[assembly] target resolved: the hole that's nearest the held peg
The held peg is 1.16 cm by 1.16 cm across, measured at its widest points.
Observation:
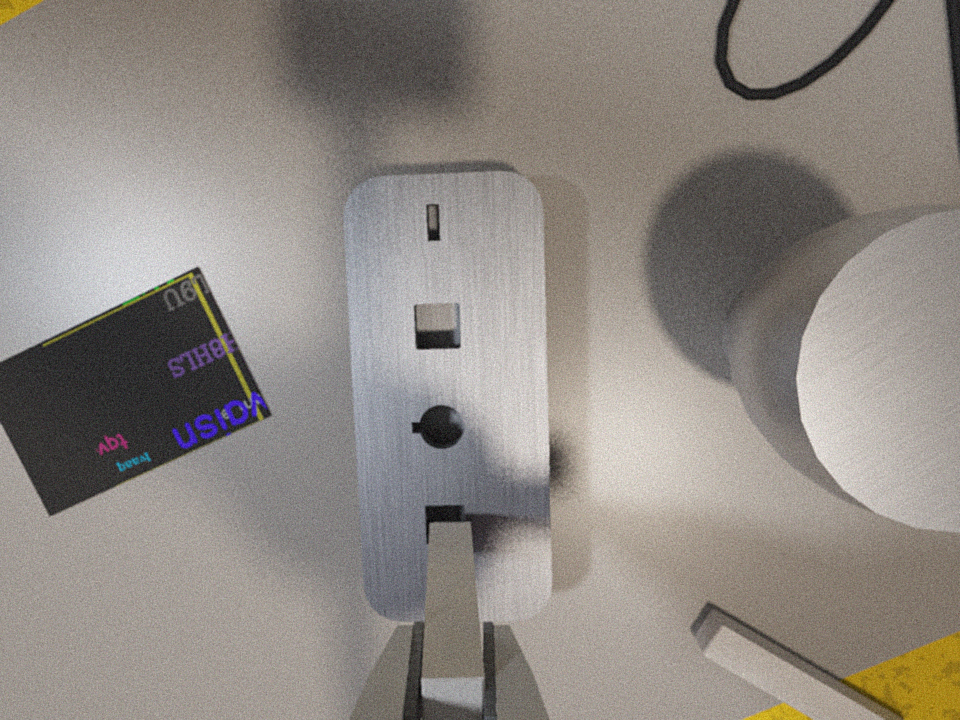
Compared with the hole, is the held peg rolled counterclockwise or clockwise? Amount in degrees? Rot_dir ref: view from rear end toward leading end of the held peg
2° clockwise
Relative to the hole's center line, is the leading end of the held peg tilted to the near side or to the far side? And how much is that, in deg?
1° to the near side
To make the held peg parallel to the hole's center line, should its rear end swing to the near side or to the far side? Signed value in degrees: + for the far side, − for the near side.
-1
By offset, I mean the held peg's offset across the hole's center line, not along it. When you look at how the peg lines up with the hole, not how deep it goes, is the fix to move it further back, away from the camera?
No
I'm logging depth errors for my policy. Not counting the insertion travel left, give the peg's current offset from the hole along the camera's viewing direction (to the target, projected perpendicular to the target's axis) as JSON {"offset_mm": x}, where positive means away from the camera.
{"offset_mm": 1}
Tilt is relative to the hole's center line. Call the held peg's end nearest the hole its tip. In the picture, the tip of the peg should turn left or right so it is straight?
right
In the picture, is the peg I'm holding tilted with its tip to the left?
Yes
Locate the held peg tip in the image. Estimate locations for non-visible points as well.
(450, 541)
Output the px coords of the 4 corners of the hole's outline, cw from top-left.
(424, 505), (464, 504), (466, 543), (426, 544)
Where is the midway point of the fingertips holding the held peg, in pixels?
(454, 644)
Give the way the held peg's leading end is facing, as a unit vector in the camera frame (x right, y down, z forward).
[-0.04, -0.16, 0.99]
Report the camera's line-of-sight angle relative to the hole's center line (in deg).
20
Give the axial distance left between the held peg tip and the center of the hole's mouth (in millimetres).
8
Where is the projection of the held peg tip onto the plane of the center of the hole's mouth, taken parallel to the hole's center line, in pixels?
(452, 530)
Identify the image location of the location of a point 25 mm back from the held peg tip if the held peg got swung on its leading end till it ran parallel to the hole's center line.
(441, 577)
